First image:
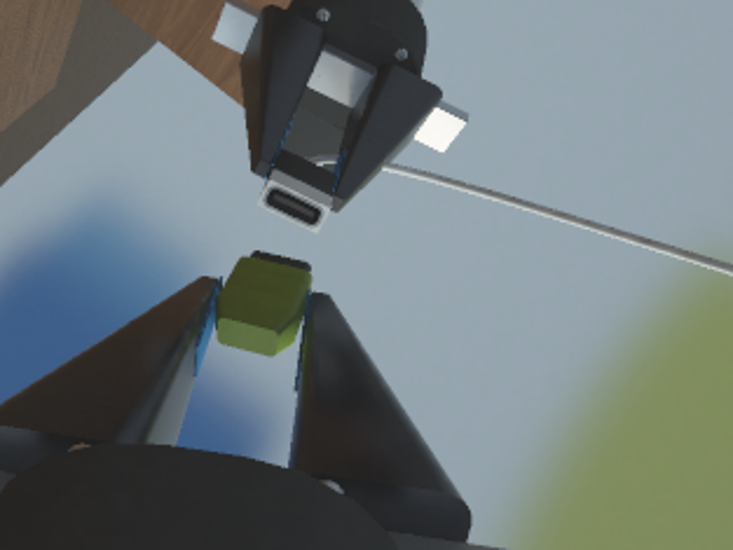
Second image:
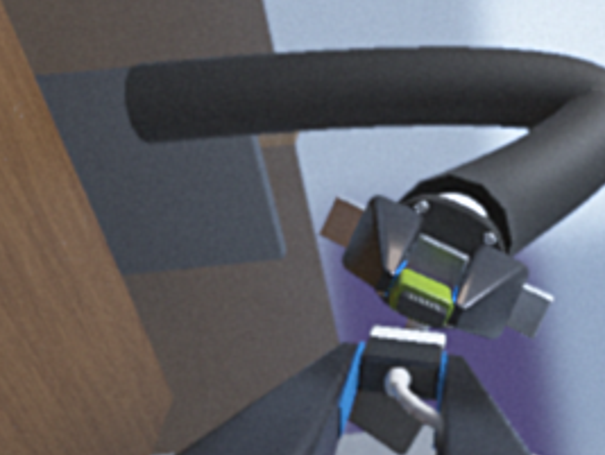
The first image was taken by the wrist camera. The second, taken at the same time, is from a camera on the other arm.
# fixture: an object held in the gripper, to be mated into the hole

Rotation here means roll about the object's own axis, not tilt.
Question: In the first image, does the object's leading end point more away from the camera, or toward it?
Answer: away
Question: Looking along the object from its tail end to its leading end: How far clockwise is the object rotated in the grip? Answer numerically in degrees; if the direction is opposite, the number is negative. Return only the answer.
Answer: 0
